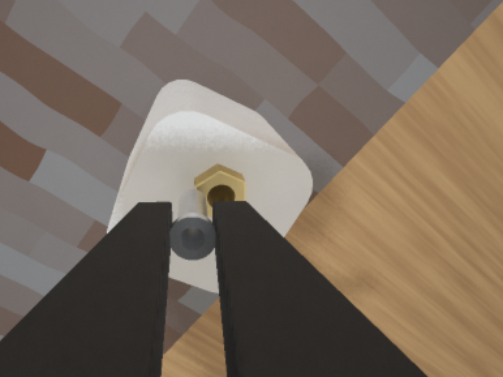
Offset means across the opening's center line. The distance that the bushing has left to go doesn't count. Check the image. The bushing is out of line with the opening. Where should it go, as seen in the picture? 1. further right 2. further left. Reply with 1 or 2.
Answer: 1

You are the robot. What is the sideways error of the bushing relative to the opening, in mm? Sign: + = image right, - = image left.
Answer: -7.6 mm

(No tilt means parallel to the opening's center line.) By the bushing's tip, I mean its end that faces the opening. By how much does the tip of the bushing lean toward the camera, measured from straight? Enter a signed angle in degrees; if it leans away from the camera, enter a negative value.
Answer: -7°

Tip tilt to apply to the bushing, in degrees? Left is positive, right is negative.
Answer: +2°

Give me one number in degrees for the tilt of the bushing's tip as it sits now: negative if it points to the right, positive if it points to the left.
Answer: -2°
